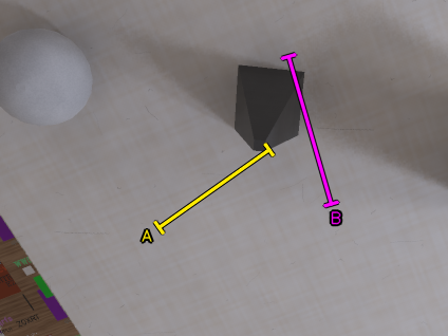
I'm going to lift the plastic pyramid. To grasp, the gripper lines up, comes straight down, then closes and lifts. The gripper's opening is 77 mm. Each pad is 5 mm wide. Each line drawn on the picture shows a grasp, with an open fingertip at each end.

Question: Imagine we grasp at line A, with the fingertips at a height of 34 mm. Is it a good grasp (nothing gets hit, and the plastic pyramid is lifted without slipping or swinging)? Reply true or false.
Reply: false
